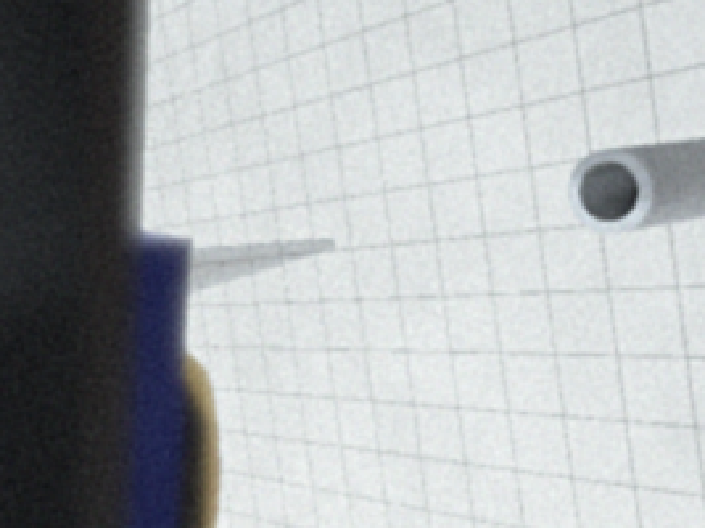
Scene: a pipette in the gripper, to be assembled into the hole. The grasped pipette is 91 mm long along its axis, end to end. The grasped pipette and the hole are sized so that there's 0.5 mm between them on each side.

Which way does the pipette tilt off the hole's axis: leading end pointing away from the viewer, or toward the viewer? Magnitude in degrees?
2 deg toward
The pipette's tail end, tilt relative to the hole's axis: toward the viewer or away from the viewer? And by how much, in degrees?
2 deg away
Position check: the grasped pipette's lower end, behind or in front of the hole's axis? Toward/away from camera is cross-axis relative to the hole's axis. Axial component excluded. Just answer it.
Behind
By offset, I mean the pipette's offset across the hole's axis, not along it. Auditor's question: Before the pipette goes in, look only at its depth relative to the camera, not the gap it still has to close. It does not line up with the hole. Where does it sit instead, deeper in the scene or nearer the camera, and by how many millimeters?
Deeper in the scene, 3.2 mm
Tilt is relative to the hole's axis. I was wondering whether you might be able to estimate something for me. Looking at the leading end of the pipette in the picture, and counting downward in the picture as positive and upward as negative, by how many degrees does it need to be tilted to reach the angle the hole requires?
+2°
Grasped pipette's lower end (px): (330, 243)
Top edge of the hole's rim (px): (603, 161)
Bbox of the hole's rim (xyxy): [578, 161, 638, 222]
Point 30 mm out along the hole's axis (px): (477, 211)
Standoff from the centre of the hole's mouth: 55.3 mm
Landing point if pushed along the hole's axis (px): (589, 203)
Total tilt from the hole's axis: 2 deg
